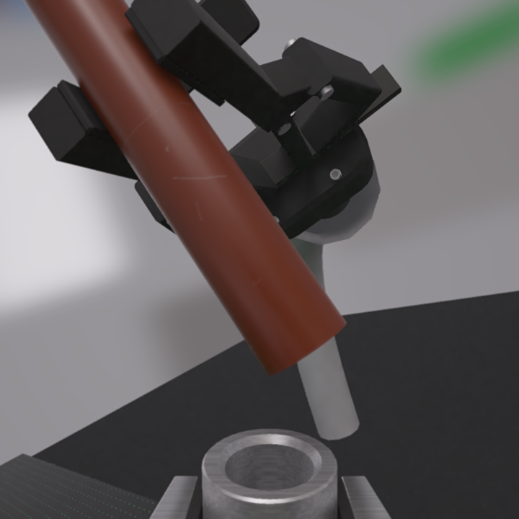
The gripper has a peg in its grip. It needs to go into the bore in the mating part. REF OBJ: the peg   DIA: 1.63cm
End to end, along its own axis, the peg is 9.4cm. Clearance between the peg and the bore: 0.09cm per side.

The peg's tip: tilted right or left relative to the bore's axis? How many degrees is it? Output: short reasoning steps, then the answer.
Tip at (306, 348)
50 mm back along its center line: (154, 121)
If it were straight, that would be at (306, 50)
The difference has a component of 157.1 px left
At about 5.65 px/mm, that's 157.1 / 5.65 = 27.8 mm
Its tail end leans asin(27.8 / 50) = 34° that way, so its tip points right
Final answer: Right, 34 degrees
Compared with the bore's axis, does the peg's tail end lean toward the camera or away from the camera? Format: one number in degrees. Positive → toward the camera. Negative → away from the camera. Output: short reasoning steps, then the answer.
If it were straight, the peg would be seen about 74° from end-on
It's seen about 83° from end-on
Its tail end leans 83 - 74 = 9° away from the camera, so its tip points toward the camera
Final answer: -9
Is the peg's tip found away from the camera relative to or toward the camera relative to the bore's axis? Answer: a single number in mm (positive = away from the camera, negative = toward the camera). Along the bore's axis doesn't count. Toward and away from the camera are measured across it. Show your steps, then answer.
Tip at (306, 348), bore at (269, 458)
Gap along the axis ≈ 25.6 mm
Pushed straight in, it lands at (307, 490)
Its miss has a component of 30.5 px toward the camera
Scale that way ≈ 3.0 px/mm
Offset = 30.5 / 3.0 = 10.2 mm
Final answer: -10.2
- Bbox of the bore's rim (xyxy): [224, 437, 314, 485]
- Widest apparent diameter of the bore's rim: 89 px
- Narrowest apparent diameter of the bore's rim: 48 px
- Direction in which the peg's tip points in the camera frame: [0.56, 0.82, -0.11]
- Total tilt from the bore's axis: 35 degrees
